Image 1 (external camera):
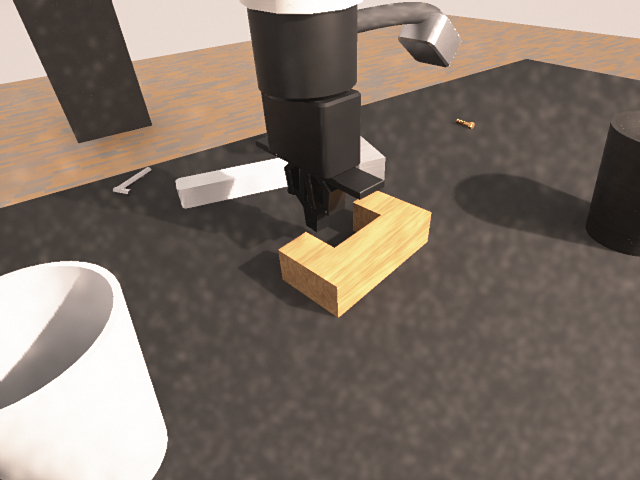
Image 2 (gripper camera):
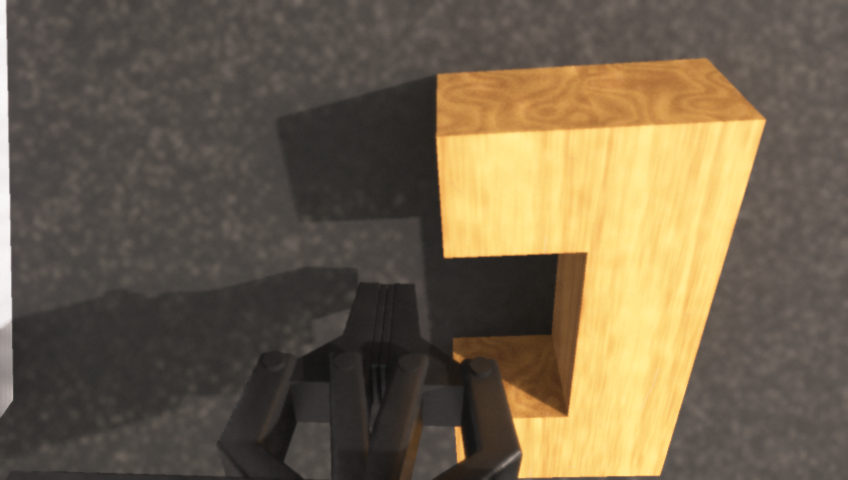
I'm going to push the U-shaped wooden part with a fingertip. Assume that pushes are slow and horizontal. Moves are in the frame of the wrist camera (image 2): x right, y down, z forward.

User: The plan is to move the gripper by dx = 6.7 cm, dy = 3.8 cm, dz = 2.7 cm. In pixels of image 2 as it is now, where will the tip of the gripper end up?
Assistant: [614, 418]

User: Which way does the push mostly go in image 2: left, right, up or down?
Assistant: right

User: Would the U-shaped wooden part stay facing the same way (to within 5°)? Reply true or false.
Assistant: false
